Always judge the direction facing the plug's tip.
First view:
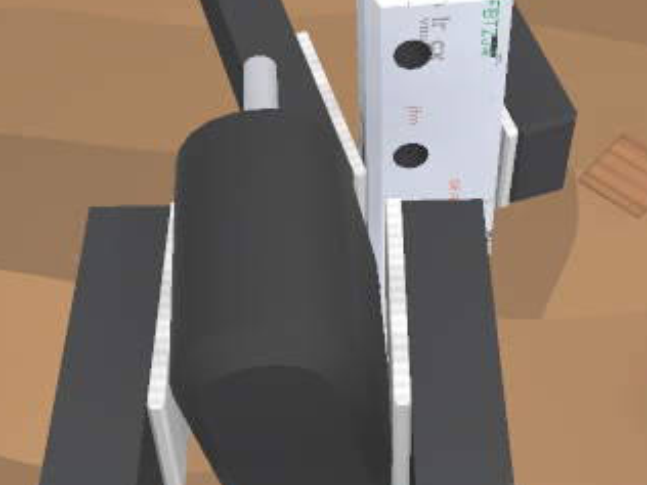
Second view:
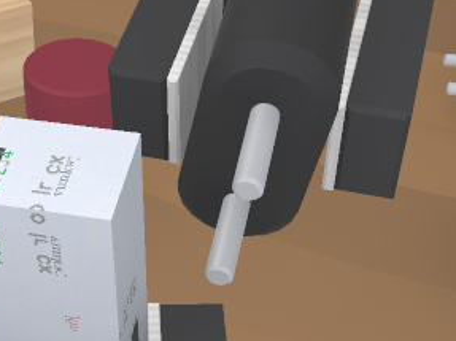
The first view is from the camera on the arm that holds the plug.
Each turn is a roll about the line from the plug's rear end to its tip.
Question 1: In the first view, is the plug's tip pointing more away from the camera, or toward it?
away
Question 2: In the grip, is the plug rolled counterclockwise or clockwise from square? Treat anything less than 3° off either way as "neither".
clockwise
